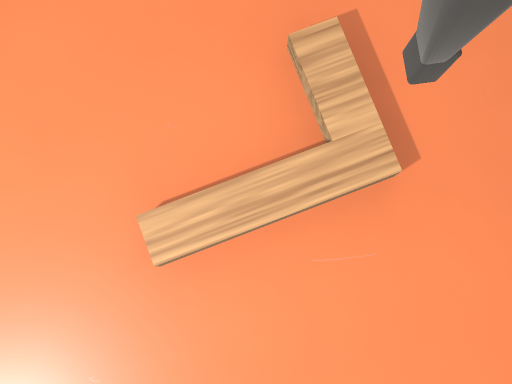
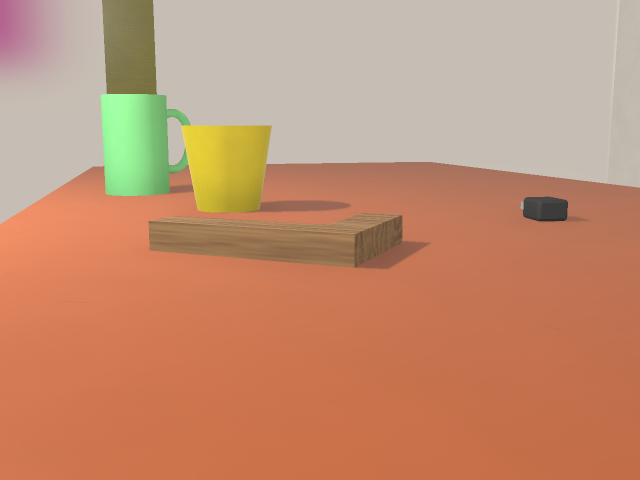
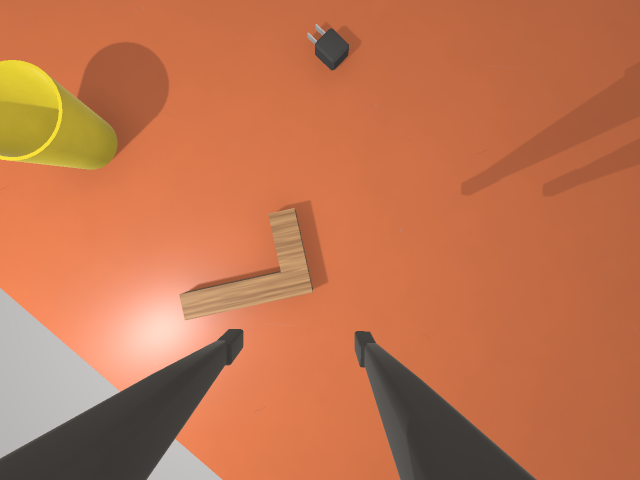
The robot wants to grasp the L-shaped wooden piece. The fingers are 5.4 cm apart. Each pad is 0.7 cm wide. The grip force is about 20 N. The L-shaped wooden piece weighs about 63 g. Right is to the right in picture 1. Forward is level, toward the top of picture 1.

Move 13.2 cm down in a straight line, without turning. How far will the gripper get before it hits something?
All the way
